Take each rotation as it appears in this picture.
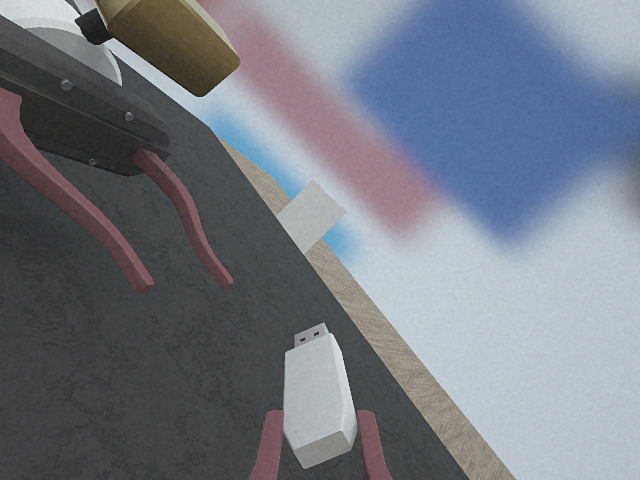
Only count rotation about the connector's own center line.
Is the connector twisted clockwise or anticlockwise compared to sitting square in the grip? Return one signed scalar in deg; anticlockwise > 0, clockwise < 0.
+24
